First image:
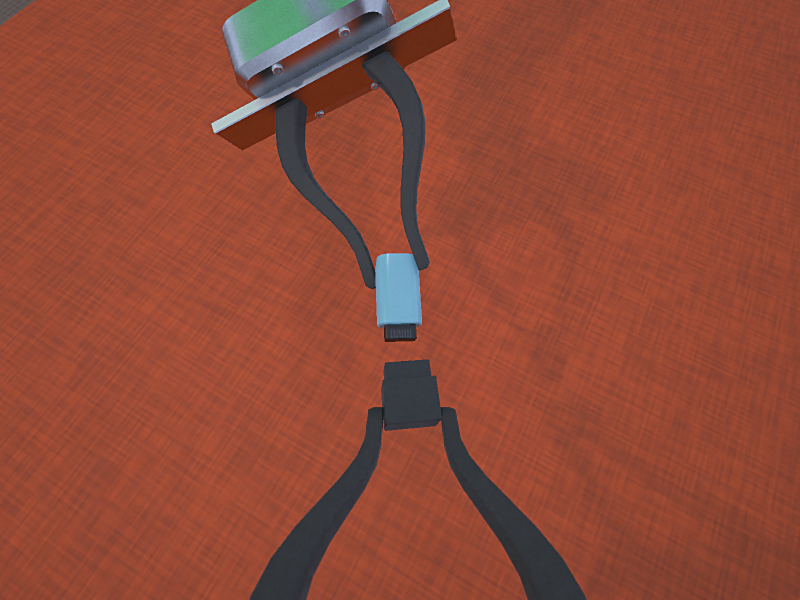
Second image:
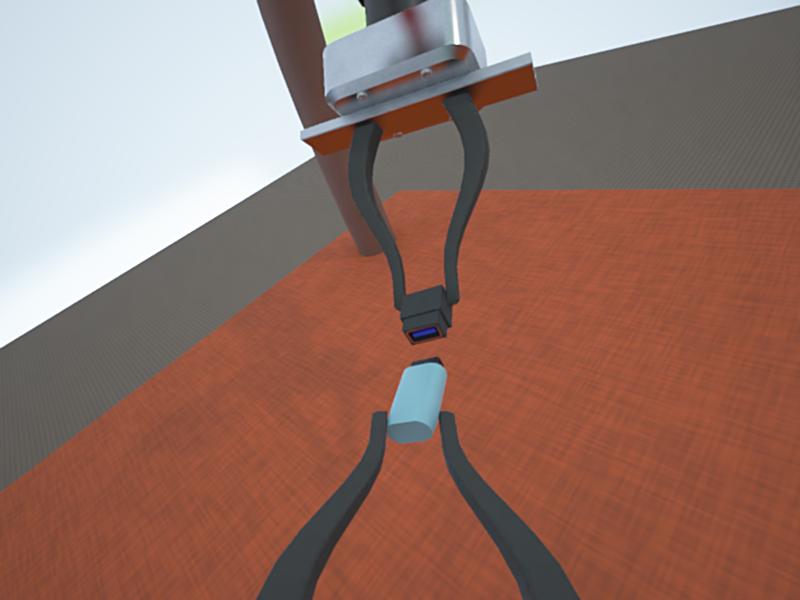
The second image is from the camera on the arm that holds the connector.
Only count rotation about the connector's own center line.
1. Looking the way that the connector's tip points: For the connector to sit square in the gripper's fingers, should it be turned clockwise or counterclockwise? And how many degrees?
25 degrees clockwise
